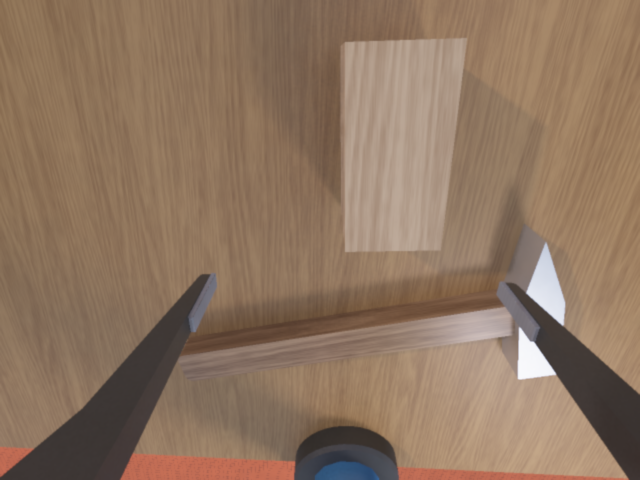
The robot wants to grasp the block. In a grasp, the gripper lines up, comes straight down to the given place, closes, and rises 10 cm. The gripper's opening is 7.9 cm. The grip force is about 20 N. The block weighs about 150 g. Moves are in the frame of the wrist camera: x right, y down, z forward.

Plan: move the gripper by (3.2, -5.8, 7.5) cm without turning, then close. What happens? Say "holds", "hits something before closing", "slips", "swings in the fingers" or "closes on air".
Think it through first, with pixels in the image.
Open fingertips: (325, 141) and (490, 145)
Their height above the table: 3.8 cm
Way in: clear.
The fingers overlap it by 2.3 cm from their tips.
Width at the pads: 4.5 cm
Once gripped, the pads press on it head-on.
Weight: about 150 g
Center of mass: (388, 143), 0.2 cm horizontally from the middle of where it's gripped
The pads can hold that.
Answer: holds
